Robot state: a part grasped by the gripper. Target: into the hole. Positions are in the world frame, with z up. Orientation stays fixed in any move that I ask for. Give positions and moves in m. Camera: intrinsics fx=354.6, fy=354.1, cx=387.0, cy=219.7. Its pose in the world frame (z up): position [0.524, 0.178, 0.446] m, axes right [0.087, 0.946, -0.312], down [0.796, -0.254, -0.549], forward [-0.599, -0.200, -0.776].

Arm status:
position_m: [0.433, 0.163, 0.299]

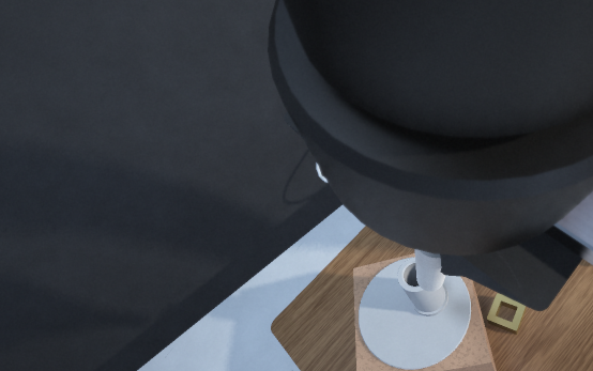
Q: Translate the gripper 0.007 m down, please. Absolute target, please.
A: [0.433, 0.163, 0.292]
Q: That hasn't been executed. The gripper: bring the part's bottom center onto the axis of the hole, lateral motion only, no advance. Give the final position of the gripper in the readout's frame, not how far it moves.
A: [0.410, 0.147, 0.299]
